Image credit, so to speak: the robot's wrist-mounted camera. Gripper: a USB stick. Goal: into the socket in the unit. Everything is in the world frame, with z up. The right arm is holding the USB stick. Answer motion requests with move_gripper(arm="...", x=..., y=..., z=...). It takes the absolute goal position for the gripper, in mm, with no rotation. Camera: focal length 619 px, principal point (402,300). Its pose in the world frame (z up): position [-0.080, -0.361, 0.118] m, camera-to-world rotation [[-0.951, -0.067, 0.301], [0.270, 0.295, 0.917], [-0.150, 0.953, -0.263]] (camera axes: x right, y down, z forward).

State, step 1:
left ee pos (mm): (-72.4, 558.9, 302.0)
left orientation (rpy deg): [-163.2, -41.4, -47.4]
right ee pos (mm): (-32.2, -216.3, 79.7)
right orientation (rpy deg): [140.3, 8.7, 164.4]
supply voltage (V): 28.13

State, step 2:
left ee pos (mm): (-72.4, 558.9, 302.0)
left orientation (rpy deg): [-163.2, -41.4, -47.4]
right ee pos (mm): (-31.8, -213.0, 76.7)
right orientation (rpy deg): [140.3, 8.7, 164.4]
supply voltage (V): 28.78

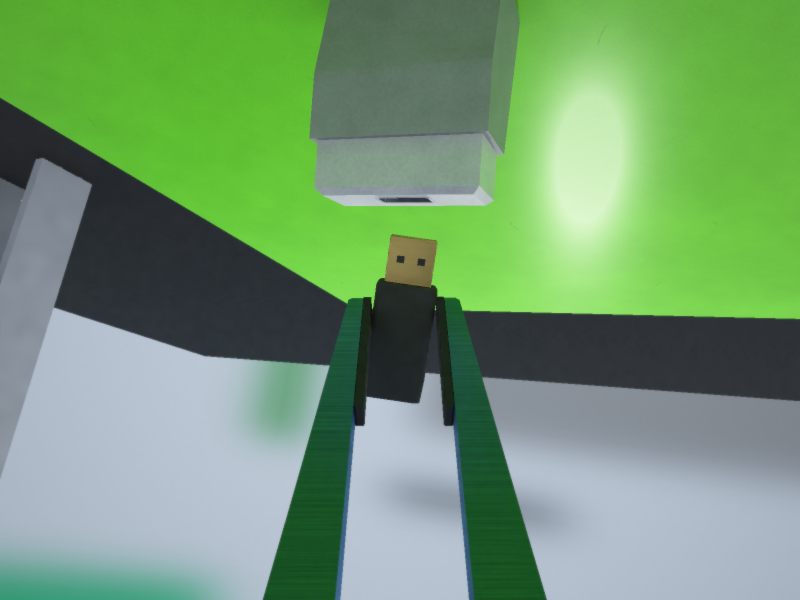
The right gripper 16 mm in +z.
move_gripper(arm="right", x=-31.8, y=-213.0, z=92.7)
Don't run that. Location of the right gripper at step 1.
(-32.2, -216.3, 79.7)
